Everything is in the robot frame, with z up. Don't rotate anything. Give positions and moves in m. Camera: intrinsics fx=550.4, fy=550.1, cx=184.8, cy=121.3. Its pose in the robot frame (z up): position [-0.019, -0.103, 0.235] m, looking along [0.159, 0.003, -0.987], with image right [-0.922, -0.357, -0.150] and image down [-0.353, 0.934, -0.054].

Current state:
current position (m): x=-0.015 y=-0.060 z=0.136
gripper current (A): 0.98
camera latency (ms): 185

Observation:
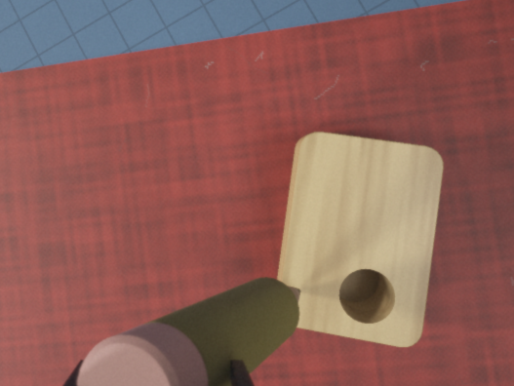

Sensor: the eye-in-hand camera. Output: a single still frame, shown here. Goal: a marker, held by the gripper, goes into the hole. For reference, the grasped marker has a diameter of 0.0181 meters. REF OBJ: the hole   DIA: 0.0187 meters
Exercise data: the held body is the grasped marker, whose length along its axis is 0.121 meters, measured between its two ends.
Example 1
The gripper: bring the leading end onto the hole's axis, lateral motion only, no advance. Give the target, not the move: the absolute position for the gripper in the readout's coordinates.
x=-0.037 y=-0.067 z=0.136
